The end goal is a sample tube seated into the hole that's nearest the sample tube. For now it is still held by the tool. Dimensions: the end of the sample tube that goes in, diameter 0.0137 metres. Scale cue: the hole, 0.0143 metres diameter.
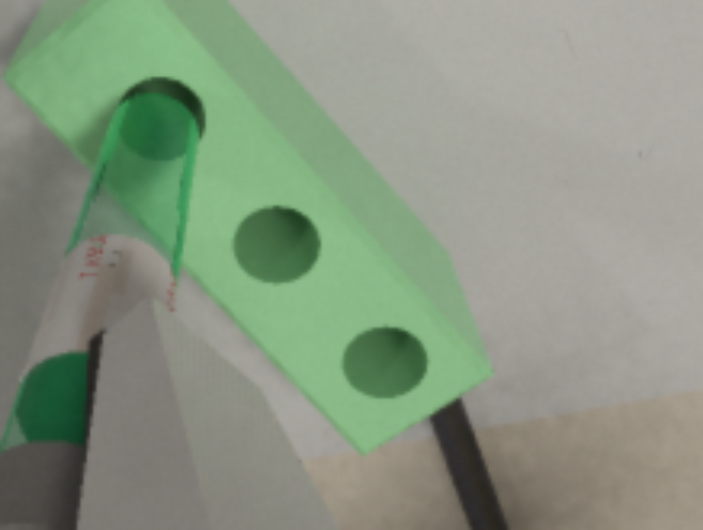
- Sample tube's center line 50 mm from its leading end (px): (113, 302)
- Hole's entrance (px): (160, 119)
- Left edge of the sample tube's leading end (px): (114, 126)
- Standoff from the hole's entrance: 0.70 cm
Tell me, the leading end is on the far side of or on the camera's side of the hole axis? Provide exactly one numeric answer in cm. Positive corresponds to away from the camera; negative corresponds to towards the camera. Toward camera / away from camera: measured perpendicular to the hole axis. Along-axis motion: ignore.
-0.04
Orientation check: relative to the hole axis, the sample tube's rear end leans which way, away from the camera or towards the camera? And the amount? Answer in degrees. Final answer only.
0 degrees
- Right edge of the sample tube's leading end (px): (193, 140)
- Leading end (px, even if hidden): (154, 133)
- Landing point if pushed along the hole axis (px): (156, 116)
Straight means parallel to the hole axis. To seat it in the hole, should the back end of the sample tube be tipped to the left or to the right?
right
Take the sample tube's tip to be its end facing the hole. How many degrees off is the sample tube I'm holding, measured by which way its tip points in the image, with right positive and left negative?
2°
